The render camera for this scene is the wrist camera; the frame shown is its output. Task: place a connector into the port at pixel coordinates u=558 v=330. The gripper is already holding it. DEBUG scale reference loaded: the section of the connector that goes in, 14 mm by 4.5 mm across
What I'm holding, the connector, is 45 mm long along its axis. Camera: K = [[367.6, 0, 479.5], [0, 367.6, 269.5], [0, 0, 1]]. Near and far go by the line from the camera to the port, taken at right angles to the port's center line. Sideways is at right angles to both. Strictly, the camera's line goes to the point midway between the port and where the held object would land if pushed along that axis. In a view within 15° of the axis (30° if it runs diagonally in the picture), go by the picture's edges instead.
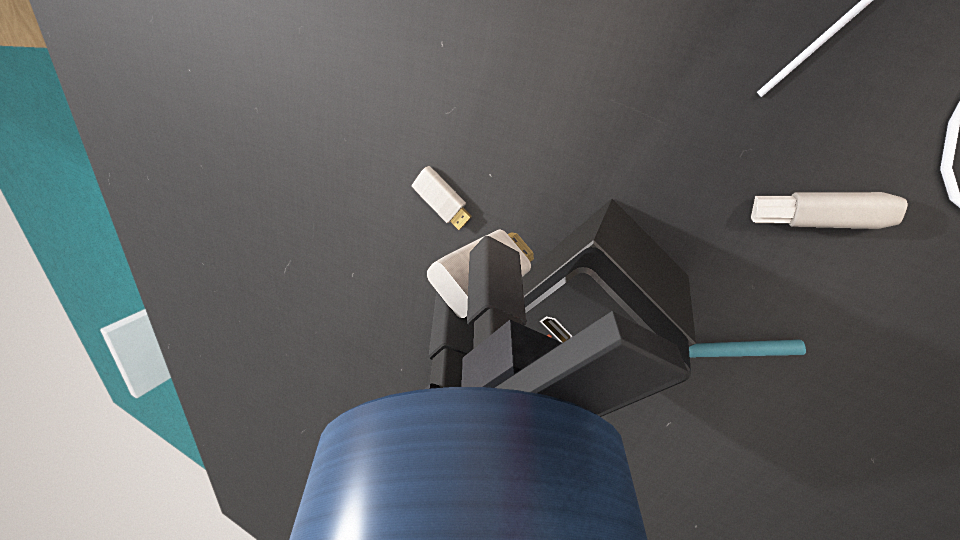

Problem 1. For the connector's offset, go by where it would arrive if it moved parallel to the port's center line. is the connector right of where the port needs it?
no

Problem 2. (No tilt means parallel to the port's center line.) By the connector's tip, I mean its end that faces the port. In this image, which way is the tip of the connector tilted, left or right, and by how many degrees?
Right, 11 degrees

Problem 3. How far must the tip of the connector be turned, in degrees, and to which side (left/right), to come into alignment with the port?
11 degrees, left

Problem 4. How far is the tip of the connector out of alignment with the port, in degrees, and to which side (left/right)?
11 degrees, right

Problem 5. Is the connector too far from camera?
No

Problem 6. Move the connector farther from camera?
Yes

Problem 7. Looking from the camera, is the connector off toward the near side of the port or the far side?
Near side
